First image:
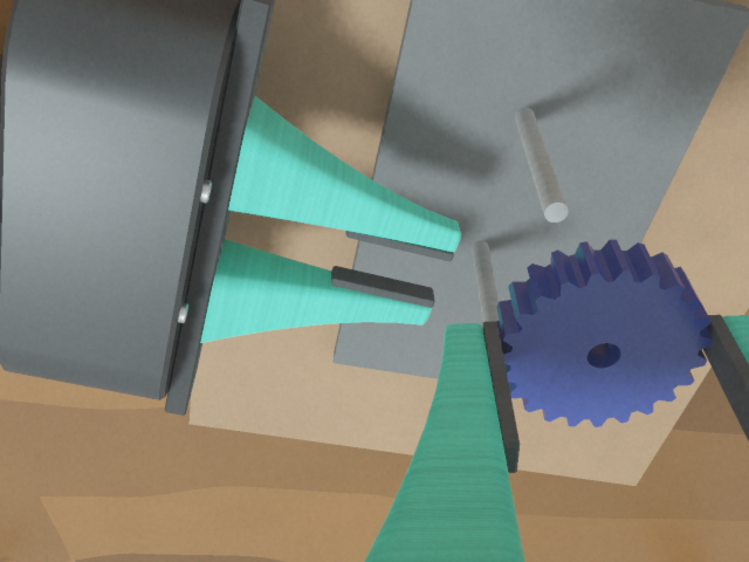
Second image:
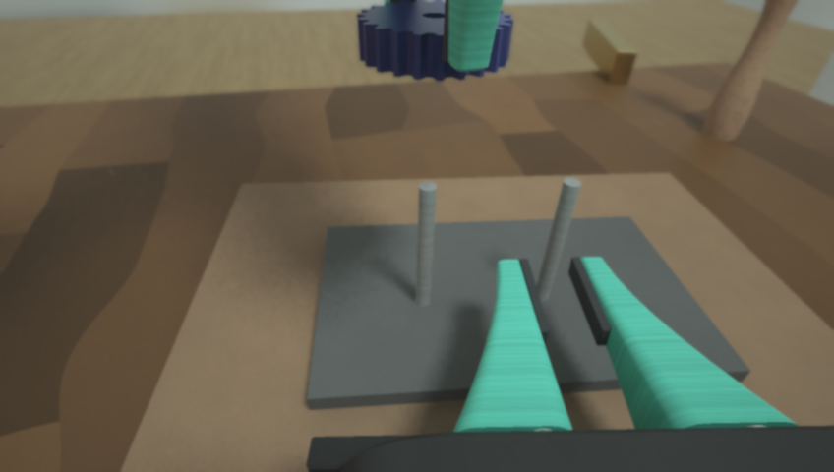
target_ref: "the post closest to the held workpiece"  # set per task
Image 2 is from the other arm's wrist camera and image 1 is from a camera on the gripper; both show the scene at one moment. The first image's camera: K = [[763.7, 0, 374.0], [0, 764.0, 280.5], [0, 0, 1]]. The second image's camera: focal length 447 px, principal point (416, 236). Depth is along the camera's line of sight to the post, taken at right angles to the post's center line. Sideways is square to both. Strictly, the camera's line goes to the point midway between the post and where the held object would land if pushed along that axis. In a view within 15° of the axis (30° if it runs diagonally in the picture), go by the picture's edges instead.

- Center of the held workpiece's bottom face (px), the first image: (592, 322)
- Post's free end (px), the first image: (556, 212)
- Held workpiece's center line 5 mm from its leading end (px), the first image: (598, 340)
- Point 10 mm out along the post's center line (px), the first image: (564, 238)
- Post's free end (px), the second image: (427, 186)
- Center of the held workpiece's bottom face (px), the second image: (433, 55)
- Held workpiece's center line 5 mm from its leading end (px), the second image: (434, 33)
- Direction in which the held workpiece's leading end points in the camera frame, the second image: [-0.02, 0.79, 0.61]
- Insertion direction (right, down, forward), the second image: [-0.02, 0.79, 0.62]
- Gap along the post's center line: 3.66 cm
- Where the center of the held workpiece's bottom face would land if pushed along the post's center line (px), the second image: (427, 186)
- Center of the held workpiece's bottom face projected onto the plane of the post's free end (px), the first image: (556, 212)
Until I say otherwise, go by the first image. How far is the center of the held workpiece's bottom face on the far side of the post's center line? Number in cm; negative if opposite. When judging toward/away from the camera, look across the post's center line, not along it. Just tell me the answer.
0.00
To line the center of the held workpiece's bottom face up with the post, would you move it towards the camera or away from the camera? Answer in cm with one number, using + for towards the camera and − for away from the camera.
0.00
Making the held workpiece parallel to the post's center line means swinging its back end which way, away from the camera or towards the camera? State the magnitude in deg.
0 deg
